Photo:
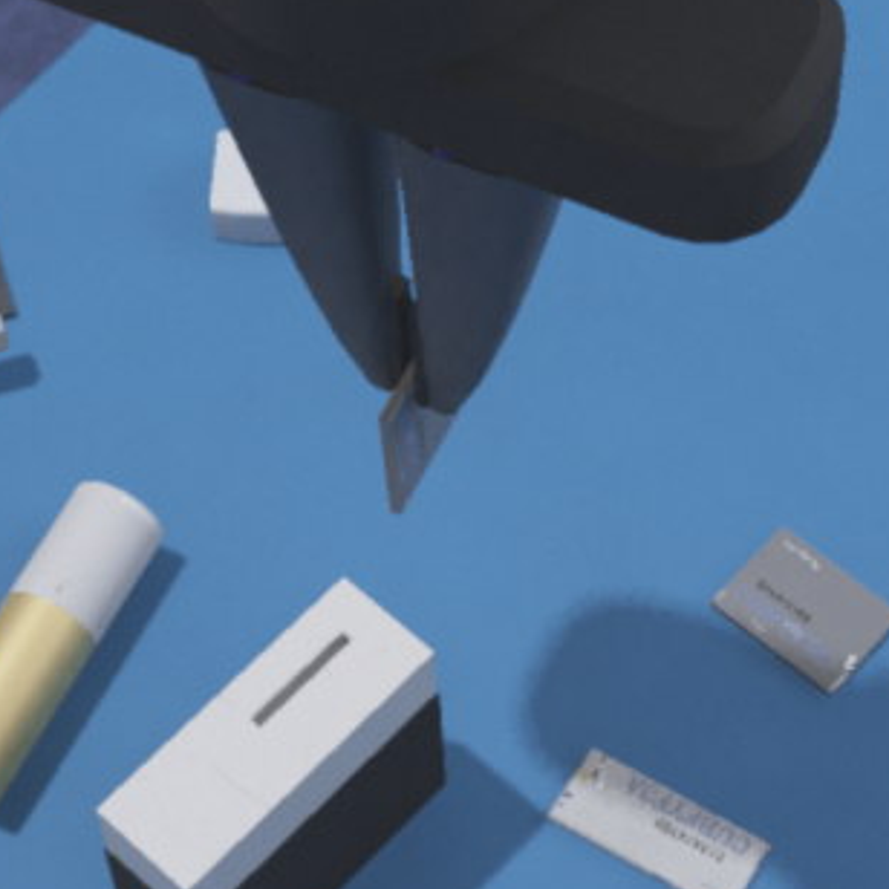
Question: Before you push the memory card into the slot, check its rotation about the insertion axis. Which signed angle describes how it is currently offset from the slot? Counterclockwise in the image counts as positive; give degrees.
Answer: +17°
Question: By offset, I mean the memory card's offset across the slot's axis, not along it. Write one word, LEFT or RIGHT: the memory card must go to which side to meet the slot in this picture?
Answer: LEFT
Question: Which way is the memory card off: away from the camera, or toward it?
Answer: away
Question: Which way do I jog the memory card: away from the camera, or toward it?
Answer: toward
